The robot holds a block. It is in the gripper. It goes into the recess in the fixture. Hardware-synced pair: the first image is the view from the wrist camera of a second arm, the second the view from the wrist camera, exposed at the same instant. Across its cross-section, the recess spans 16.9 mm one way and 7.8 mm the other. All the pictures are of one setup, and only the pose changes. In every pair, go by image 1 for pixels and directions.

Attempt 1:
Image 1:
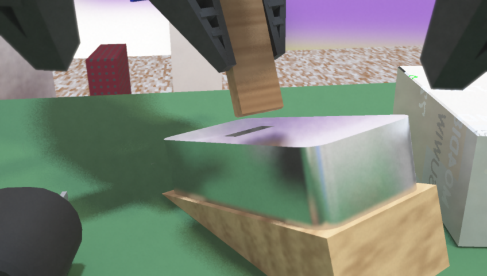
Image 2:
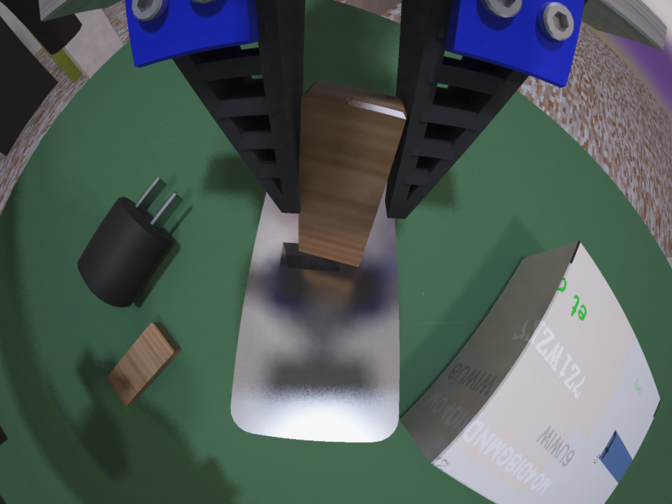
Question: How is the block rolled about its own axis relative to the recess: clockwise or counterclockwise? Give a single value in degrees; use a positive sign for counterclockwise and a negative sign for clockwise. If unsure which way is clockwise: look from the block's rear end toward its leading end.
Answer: -12
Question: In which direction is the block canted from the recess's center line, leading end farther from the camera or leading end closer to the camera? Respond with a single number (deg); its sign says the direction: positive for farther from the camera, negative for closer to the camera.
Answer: -8
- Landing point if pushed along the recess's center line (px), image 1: (262, 127)

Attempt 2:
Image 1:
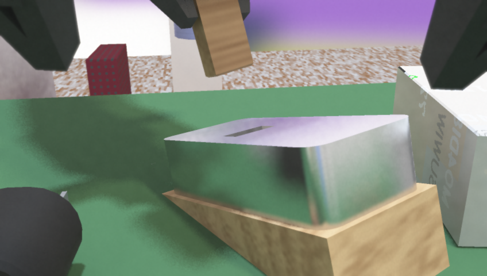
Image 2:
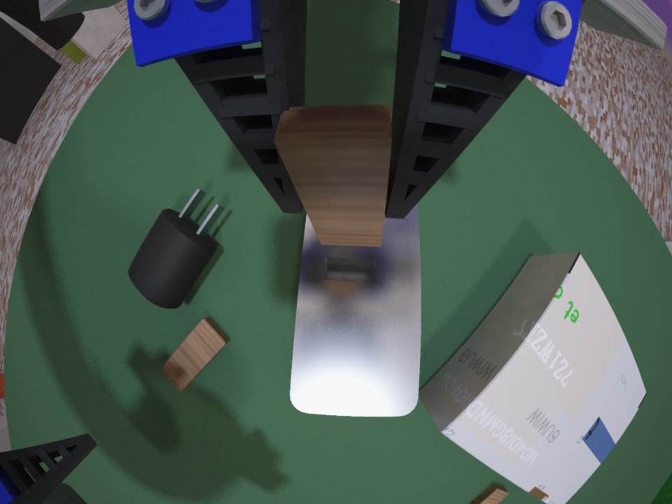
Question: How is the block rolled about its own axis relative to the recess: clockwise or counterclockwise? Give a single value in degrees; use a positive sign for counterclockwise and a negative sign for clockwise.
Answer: -1
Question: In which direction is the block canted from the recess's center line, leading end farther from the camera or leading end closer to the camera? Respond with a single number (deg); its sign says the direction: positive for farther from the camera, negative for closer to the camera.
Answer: 4
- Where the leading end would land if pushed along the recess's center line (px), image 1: (240, 131)

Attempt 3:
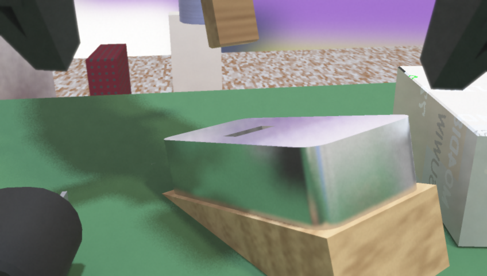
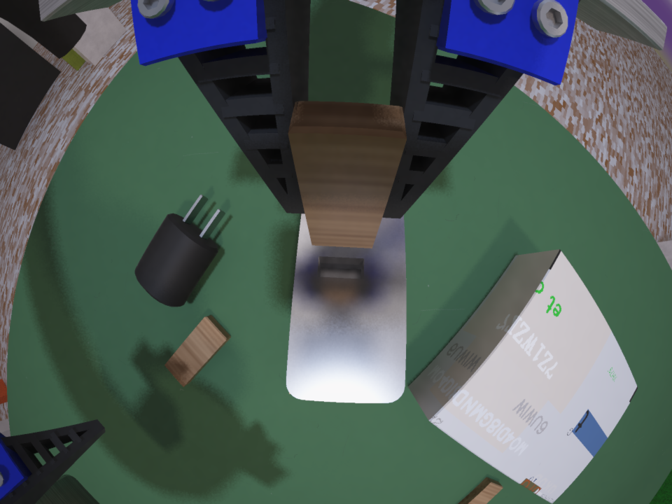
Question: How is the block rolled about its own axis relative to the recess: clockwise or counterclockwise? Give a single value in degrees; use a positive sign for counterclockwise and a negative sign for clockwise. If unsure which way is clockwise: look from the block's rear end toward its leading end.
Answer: 0
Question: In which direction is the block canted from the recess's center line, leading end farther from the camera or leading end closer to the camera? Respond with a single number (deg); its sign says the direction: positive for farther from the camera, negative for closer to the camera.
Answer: 0
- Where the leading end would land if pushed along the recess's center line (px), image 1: (249, 131)
